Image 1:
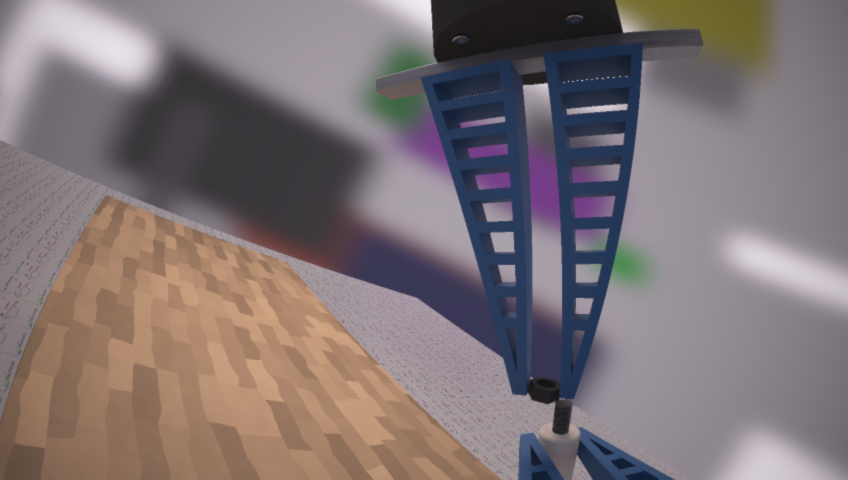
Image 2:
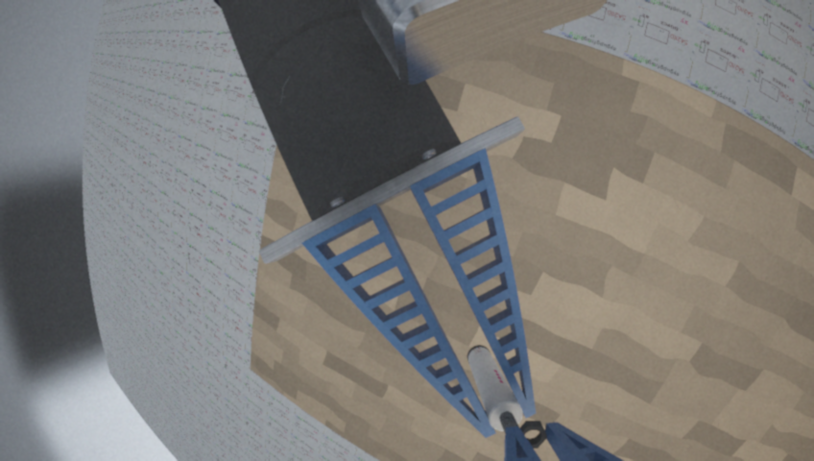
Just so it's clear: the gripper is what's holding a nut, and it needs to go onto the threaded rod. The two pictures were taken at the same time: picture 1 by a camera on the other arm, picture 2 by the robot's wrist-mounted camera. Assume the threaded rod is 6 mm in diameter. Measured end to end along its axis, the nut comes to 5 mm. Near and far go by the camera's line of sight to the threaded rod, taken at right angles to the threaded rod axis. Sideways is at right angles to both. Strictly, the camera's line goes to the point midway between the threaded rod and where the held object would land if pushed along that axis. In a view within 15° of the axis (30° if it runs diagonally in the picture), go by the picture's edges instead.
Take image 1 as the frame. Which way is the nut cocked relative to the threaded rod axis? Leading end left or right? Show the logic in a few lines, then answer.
Leading end at [542, 397]
10 mm back along its center line: [549, 370]
If it were straight, that would be at [545, 369]
The difference has a component of 4.2 px right
At about 3.05 px/mm, that's 4.2 / 3.05 = 1.4 mm
Its rear end leans asin(1.4 / 10) = 8° that way, so its leading end points left
Answer: Left
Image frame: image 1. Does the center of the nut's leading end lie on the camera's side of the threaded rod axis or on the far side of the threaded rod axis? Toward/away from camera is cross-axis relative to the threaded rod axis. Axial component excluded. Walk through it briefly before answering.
Image 1: leading end at [542, 397], threaded rod at [564, 402]
Image 2: leading end at [531, 431], threaded rod at [511, 429]
Let g be the gap along the axis, d the offset away from image 1's camera, and s the offset to the right in image 1
s ≈ -7.3 mm
In image 1 it looks 1.4 mm out along the axis: 0.9 g + 0.43 d + 0.01 s = 1.4
In image 2 it looks 3.7 mm out along the axis: 0.54 g + 0.8 d - 0.27 s = 3.7
Solving: g = 0.9 mm, d = 1.6 mm
Answer: Far side
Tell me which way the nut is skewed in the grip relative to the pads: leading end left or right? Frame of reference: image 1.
Left
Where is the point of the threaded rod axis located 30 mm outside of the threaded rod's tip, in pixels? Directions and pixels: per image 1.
[572, 314]
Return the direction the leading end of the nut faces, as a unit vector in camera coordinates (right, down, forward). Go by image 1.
[-0.13, 0.99, 0.09]
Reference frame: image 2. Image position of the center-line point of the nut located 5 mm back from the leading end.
[532, 437]
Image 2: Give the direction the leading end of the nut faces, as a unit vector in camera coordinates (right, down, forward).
[0.19, 0.02, 0.98]
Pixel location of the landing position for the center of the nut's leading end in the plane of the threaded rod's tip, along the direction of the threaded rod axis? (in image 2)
[530, 429]
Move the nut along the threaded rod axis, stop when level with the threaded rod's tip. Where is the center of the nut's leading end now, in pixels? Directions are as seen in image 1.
[542, 399]
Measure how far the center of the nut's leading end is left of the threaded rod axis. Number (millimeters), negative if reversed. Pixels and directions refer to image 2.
-6.2
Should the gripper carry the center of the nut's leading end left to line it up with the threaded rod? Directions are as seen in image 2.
Yes
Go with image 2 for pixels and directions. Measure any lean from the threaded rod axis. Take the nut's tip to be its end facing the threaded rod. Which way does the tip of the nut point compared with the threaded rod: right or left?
Right
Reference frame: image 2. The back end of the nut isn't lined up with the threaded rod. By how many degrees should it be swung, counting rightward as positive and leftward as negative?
+7°
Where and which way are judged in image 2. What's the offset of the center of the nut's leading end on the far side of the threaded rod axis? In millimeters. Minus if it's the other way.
4.1
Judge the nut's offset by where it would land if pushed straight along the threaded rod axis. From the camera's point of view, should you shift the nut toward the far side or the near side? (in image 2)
The near side
